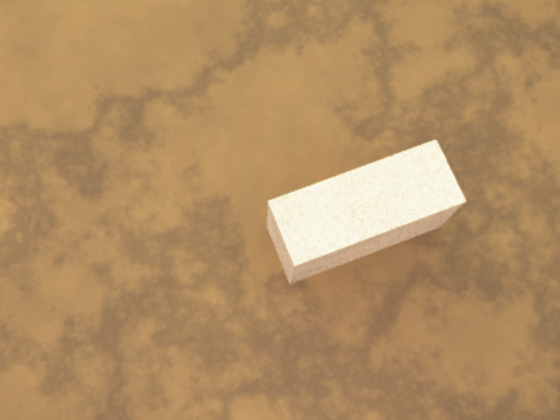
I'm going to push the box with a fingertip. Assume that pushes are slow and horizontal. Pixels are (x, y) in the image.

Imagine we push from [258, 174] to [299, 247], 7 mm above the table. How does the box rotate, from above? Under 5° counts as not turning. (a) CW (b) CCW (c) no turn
b
